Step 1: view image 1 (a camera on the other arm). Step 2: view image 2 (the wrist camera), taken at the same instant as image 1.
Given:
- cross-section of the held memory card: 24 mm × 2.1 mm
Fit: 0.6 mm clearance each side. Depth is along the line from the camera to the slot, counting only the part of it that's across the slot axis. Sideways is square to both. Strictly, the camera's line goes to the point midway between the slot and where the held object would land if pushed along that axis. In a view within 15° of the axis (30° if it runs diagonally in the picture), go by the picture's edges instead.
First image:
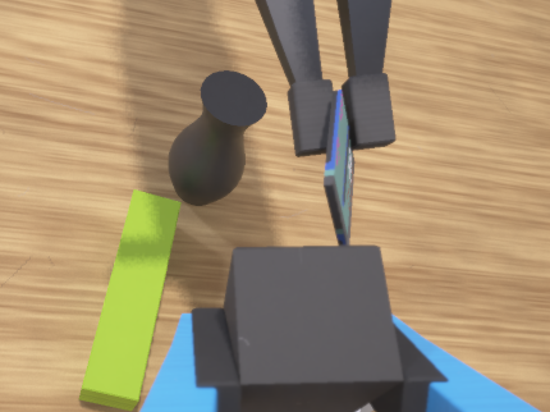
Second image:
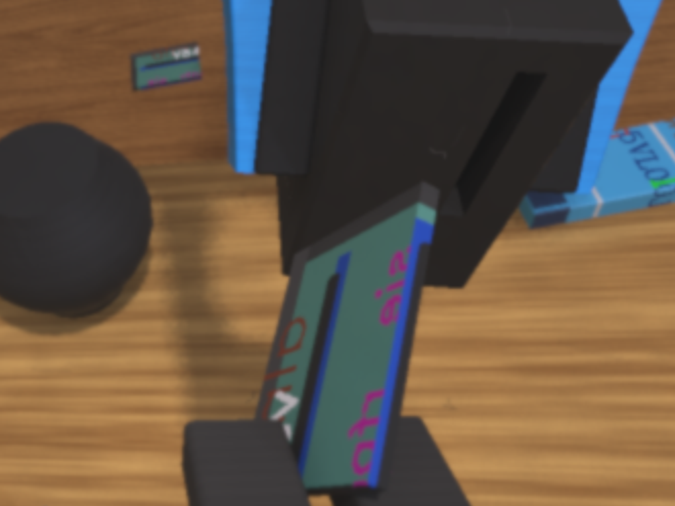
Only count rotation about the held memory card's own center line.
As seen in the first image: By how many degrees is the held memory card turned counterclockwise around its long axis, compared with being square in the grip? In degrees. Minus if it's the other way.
19

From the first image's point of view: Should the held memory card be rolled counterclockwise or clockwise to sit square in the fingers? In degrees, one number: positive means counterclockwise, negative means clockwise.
-19

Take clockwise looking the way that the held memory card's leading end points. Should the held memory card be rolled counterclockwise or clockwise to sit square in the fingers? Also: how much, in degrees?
counterclockwise, 19 deg

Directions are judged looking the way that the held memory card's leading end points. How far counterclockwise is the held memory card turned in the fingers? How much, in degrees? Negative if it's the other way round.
-19
